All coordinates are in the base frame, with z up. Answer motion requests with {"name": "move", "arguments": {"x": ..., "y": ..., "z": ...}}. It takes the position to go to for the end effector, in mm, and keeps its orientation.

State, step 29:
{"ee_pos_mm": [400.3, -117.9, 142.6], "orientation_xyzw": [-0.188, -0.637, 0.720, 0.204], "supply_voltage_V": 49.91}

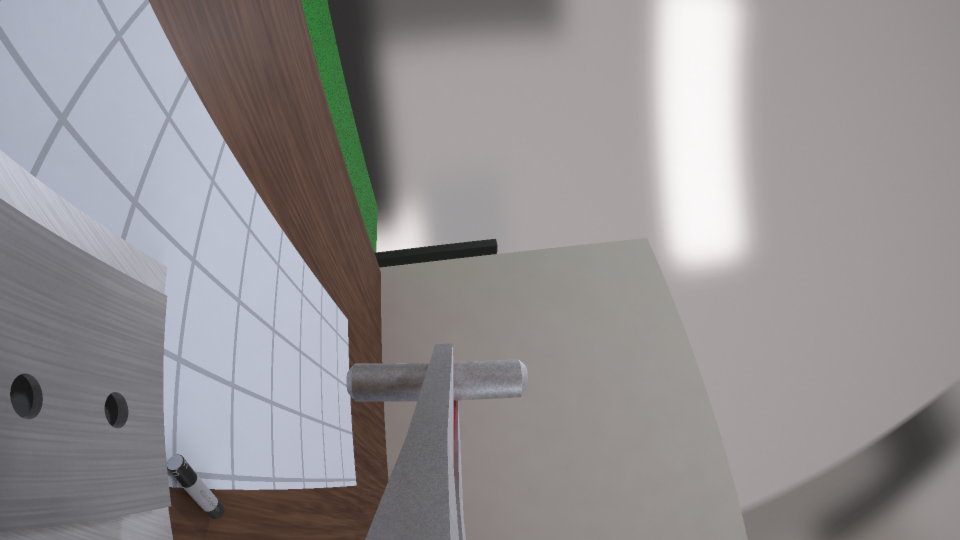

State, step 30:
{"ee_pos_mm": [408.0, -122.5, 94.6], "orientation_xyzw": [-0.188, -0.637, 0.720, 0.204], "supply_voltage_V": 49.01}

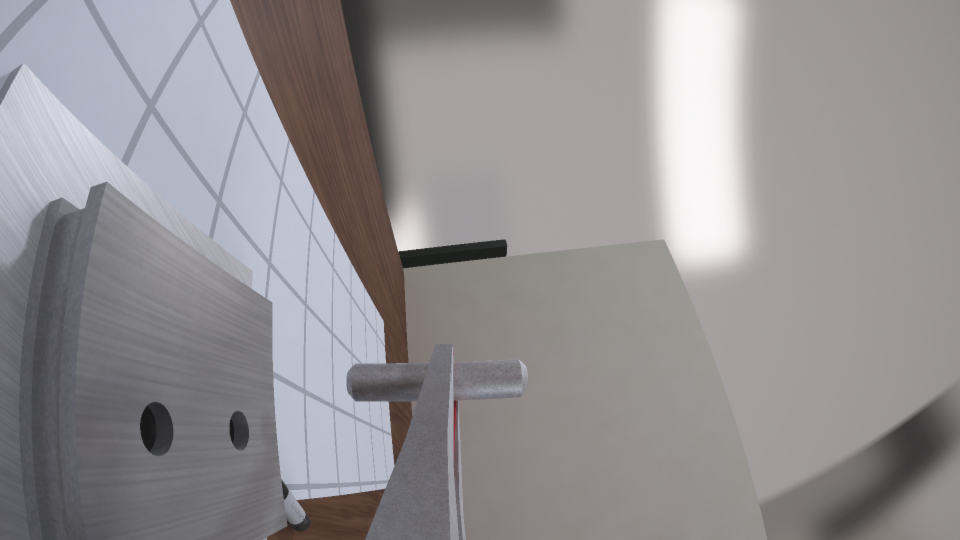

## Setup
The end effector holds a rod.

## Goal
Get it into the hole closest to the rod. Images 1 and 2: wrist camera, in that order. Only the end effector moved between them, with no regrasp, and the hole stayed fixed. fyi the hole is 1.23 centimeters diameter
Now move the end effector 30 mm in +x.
{"name": "move", "arguments": {"x": 438.0, "y": -122.5, "z": 94.6}}
